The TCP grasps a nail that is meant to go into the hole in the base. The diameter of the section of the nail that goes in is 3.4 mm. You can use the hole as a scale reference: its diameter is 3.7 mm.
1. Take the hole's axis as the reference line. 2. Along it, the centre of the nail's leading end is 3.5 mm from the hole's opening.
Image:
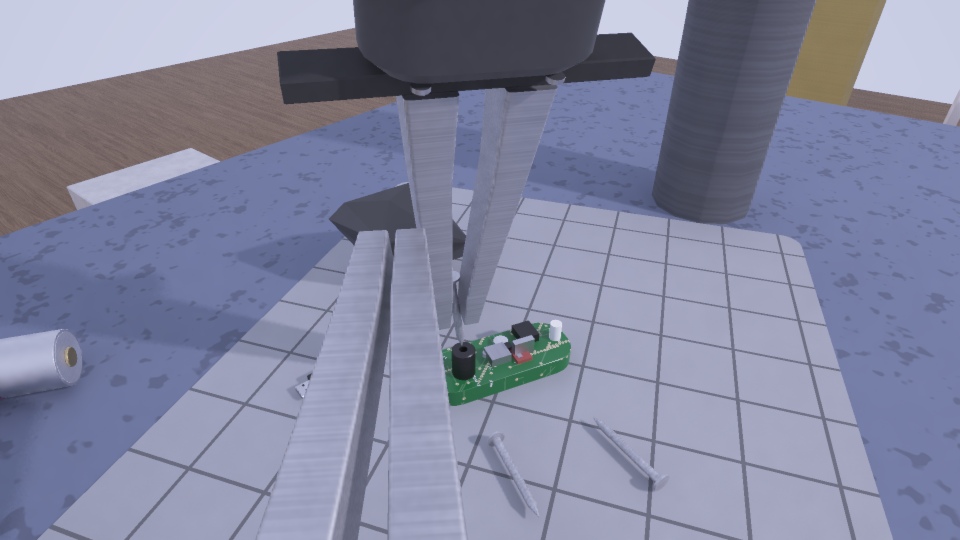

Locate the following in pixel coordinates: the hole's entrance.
(463, 349)

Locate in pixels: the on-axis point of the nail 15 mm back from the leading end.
(457, 319)

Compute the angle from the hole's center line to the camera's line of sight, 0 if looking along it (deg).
47

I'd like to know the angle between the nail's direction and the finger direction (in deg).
16

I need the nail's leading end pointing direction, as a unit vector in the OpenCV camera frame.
[0.10, 0.80, 0.59]

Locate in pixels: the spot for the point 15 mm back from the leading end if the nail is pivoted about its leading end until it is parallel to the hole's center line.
(461, 317)

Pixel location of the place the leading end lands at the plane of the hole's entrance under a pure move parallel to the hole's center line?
(461, 351)

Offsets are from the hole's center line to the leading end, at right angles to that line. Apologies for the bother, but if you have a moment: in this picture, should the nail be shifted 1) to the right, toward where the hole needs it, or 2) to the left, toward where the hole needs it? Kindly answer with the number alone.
1

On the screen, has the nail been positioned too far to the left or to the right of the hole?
It has been positioned too far to the left.

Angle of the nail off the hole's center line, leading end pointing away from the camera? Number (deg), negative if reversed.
2

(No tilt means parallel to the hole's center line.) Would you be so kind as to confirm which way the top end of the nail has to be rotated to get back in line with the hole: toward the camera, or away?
Away
